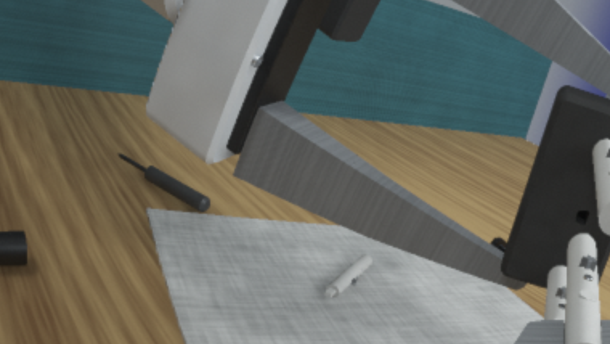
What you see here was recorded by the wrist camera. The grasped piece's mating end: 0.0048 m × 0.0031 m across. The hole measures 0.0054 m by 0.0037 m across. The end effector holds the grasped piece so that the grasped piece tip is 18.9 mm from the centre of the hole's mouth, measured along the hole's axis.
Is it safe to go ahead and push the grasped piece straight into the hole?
Yes. It's lined up and straight, so guide it straight in.
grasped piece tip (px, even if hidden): (581, 239)
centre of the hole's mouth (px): (581, 217)
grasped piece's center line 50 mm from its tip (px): (582, 325)
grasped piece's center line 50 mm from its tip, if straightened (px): (583, 325)
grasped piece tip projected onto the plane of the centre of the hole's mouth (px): (581, 217)
